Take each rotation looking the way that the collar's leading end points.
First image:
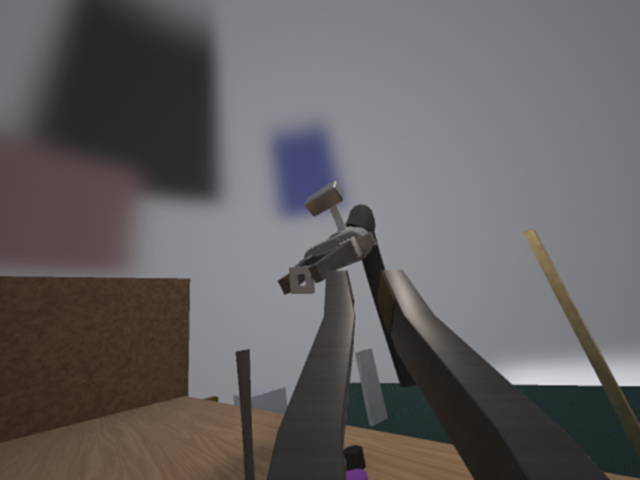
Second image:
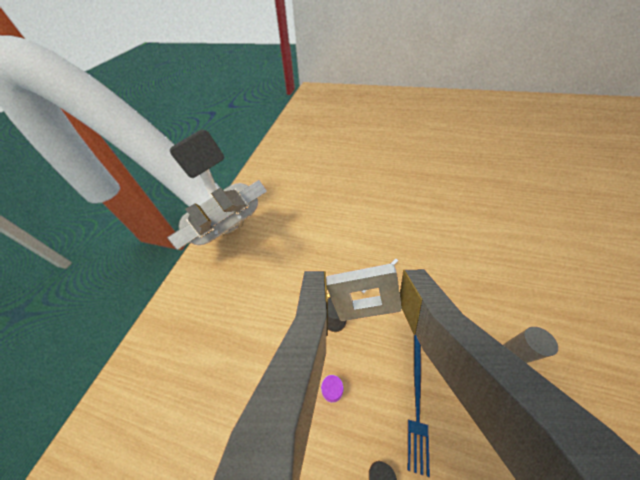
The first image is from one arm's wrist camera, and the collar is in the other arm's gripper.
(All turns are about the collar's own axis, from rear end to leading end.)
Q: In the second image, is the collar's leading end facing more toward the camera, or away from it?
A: Away
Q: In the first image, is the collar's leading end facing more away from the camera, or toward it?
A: Toward
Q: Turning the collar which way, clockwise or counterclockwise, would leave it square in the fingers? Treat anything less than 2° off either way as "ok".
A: Clockwise
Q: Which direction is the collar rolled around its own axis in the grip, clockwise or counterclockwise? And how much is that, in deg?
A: 15° counterclockwise
